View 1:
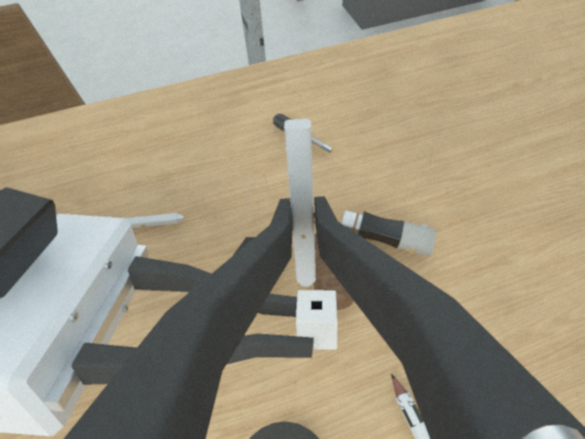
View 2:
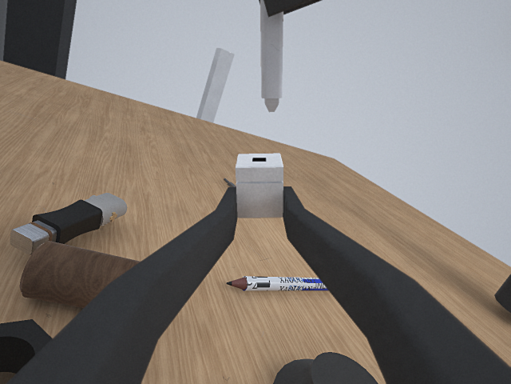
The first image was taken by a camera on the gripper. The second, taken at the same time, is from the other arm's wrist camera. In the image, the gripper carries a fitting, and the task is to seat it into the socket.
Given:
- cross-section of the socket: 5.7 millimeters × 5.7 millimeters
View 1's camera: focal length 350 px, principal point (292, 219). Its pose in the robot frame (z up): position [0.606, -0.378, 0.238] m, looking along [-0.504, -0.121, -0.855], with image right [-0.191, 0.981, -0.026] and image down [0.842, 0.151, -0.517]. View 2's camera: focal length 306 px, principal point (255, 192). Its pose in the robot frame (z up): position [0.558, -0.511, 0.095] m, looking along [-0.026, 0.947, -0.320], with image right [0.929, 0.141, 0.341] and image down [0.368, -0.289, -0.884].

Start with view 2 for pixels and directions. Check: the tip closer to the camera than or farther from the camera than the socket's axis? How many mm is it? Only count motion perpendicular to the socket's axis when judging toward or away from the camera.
Closer, 4.0 mm

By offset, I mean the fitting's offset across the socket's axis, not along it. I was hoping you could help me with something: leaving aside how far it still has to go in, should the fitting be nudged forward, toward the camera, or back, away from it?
back

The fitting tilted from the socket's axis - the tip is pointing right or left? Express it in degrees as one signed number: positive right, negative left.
0

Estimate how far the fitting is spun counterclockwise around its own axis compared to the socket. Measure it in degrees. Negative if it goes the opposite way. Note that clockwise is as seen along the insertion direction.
+2

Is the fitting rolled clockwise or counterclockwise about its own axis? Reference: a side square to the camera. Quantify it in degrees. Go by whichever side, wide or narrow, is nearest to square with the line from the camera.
Hard to tell from this view: probably between 20 deg clockwise and 16 deg counterclockwise. A closer look or another angle would help.

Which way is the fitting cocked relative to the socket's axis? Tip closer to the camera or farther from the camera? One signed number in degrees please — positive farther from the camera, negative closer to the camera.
0

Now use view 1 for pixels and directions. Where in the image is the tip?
(306, 284)

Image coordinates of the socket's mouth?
(316, 305)

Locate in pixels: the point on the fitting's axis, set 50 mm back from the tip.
(301, 192)

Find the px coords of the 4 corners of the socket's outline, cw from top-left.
(311, 300), (322, 300), (322, 309), (310, 309)

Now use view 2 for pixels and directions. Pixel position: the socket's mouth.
(259, 159)

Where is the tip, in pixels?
(271, 111)

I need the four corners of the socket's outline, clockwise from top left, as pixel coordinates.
(252, 157), (265, 157), (266, 161), (252, 161)

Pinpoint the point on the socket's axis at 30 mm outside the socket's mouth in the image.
(258, 87)

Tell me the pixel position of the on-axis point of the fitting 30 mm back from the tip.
(271, 26)

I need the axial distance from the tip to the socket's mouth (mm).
20.9 mm

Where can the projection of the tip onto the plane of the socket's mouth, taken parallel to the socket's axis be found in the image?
(271, 162)

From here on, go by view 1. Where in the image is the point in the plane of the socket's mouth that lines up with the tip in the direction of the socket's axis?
(308, 313)
